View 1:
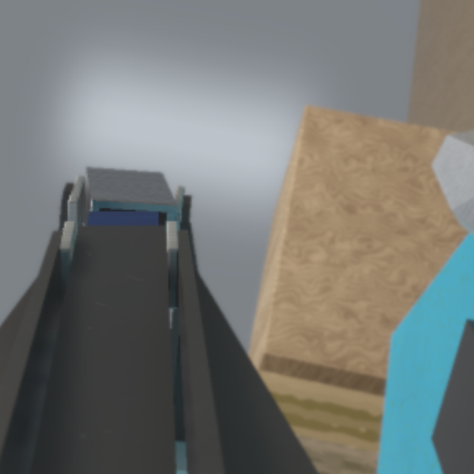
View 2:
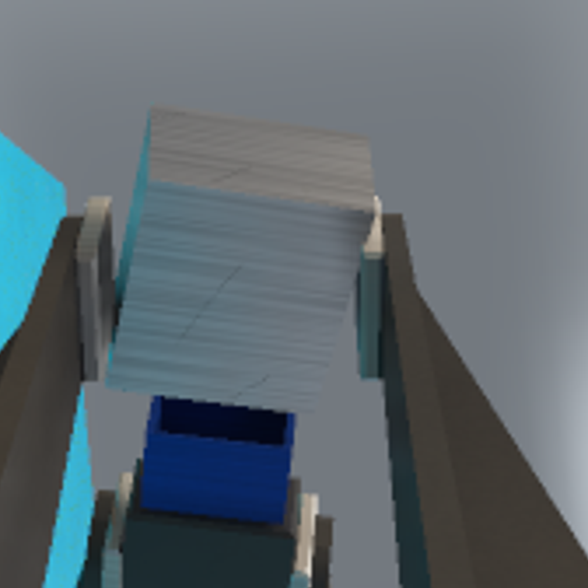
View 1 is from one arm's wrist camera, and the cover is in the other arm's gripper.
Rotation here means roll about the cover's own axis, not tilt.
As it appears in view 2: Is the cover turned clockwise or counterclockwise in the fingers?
Counterclockwise
